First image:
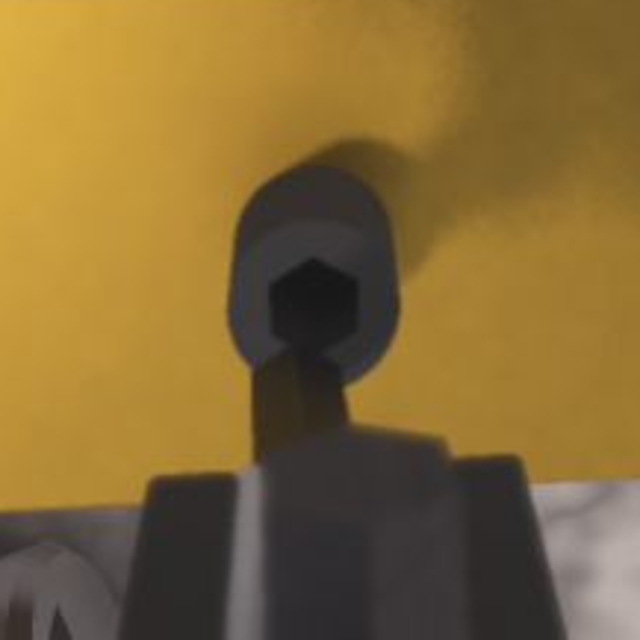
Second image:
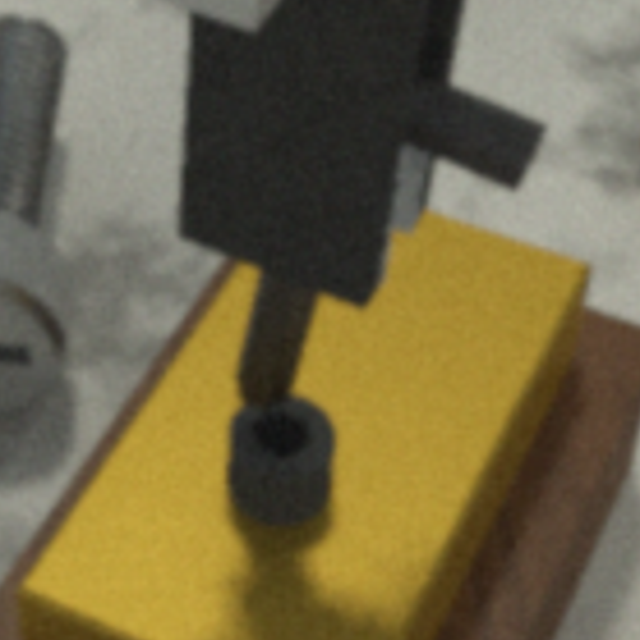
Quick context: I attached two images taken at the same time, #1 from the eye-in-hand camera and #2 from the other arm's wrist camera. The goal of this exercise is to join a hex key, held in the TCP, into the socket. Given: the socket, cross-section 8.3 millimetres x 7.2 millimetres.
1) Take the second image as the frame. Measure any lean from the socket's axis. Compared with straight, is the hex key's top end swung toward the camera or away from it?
The top end is swung toward the camera.

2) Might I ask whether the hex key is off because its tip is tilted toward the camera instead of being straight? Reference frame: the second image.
No

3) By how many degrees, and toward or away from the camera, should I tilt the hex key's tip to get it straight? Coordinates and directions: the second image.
7 degrees, toward the camera.

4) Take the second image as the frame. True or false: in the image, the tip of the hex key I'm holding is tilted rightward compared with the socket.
False

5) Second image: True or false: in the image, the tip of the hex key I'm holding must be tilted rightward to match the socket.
True

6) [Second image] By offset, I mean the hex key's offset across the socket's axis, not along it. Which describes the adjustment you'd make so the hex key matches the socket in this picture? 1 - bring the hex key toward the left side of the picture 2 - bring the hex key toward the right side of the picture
2

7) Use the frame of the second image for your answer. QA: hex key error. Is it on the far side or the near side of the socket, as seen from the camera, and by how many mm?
Far side, 3 mm

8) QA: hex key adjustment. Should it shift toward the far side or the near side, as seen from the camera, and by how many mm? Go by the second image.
Near side, 3 mm

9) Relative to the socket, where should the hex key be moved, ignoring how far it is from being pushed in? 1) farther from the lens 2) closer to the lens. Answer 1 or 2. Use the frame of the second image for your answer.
2
